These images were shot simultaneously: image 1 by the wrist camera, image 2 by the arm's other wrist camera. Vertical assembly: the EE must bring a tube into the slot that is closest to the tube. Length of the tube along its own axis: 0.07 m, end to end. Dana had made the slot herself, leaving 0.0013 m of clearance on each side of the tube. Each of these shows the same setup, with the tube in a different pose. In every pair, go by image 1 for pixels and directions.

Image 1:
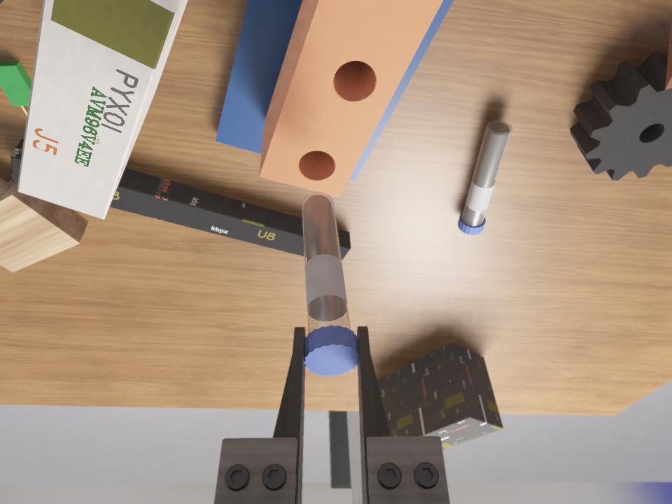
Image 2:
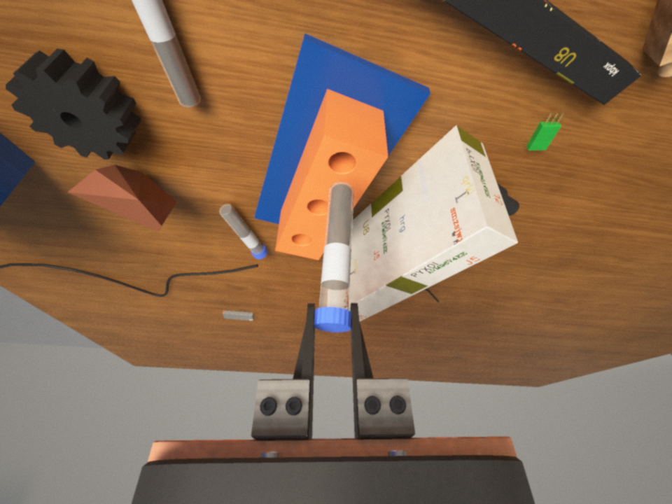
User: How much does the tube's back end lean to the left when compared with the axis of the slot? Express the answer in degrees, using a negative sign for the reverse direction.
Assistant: -3

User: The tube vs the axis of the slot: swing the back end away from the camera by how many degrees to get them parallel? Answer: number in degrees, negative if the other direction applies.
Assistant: 6

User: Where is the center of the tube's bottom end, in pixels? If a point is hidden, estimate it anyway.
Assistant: [317, 203]

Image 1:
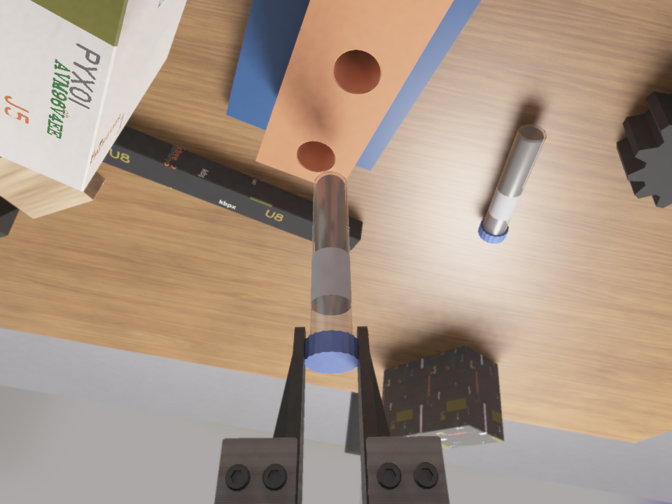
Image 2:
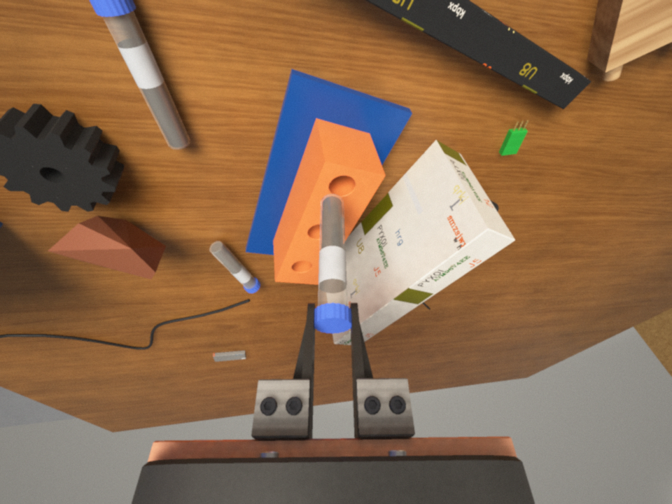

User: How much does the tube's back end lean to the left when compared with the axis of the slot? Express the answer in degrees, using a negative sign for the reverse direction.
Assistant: -8

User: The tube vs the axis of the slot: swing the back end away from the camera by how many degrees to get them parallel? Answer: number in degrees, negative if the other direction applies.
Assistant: 2

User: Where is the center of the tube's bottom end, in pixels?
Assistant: [330, 182]
